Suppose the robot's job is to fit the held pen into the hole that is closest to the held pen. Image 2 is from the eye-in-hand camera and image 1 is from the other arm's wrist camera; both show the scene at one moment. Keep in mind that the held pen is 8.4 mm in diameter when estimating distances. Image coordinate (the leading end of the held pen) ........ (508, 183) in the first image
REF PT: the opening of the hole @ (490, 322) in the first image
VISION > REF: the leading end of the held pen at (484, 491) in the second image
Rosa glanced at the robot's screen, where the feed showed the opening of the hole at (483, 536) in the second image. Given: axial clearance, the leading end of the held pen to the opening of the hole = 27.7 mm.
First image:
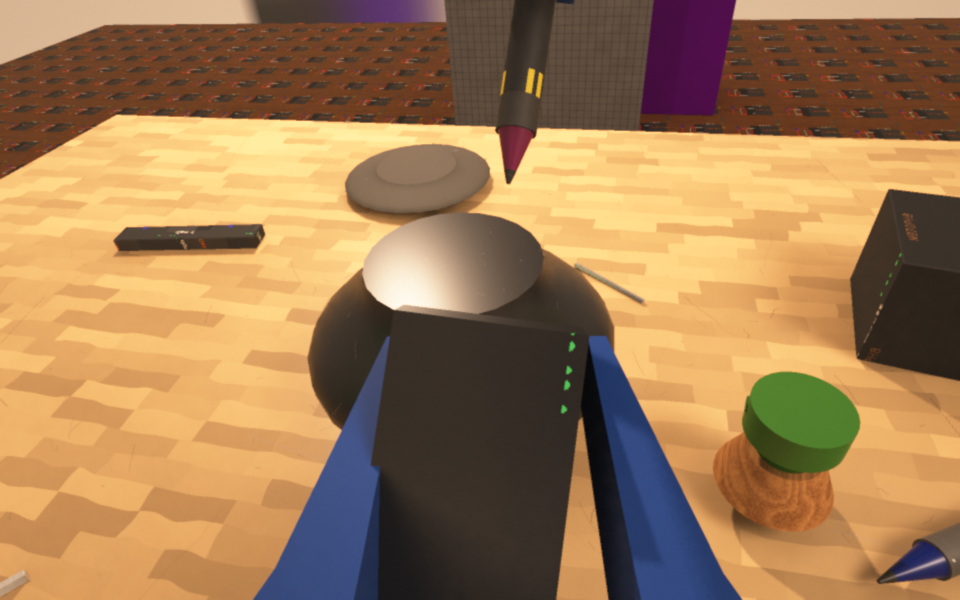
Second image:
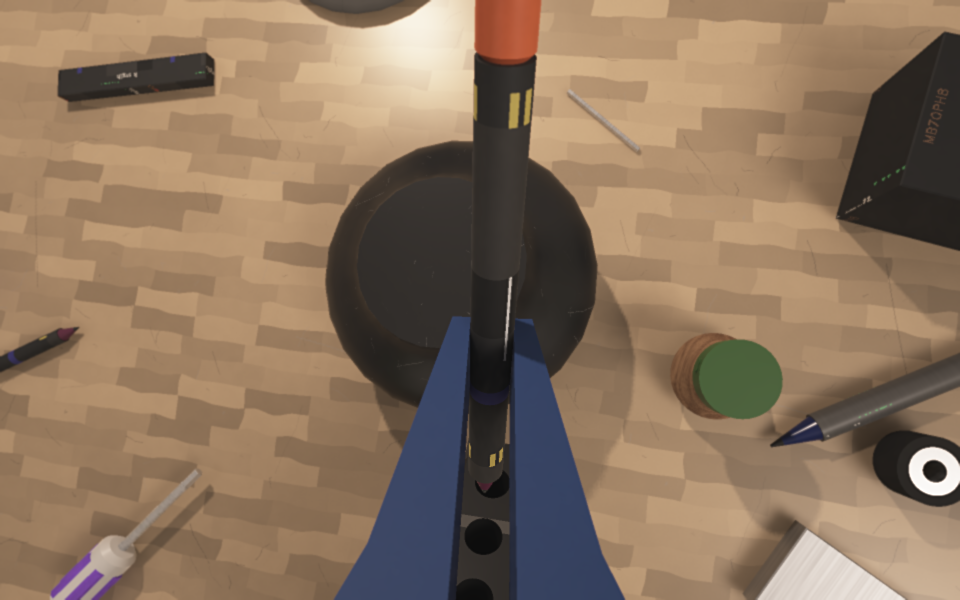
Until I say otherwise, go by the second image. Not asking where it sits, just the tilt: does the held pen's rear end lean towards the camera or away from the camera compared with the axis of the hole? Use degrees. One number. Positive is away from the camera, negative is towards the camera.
0
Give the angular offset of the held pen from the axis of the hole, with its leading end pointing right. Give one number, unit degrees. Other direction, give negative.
0
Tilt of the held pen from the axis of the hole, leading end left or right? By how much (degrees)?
0°
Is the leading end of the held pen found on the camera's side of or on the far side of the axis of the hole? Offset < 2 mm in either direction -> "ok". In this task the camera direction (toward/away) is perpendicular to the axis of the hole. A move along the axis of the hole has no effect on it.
camera's side
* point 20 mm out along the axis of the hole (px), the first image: (503, 224)
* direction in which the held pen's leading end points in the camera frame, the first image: [-0.15, 0.99, -0.06]
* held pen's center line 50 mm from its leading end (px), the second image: (491, 355)
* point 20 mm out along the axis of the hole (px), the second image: (484, 498)
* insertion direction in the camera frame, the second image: [-0.01, 0.76, 0.65]
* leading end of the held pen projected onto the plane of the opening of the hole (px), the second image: (482, 544)
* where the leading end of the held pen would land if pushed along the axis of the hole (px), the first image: (489, 321)
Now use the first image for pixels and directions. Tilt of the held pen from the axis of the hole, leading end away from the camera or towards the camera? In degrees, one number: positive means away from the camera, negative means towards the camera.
0
